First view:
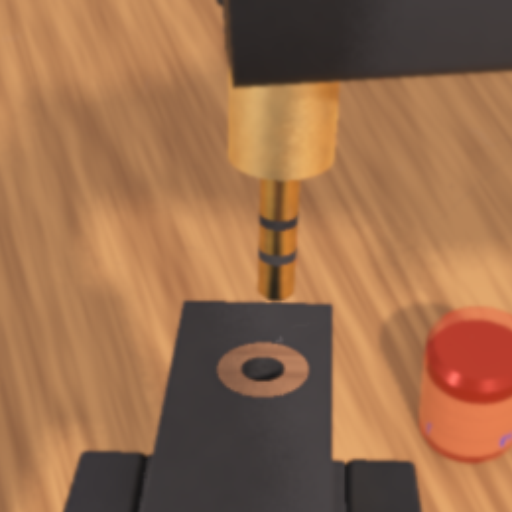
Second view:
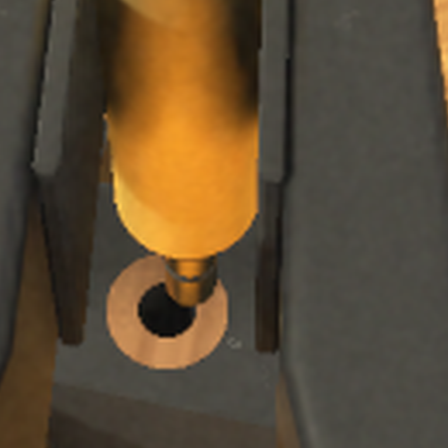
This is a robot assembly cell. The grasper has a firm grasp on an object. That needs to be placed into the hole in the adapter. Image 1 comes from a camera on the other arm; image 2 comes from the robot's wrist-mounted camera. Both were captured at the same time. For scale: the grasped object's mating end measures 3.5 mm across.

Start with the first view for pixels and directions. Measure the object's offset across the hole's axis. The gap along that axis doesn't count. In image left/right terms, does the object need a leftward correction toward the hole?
Yes

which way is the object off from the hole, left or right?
right

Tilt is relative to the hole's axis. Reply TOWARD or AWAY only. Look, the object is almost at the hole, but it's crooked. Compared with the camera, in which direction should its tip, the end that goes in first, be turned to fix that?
TOWARD

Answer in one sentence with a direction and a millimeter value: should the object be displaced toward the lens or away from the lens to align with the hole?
It should be displaced 1.9 mm toward the lens.
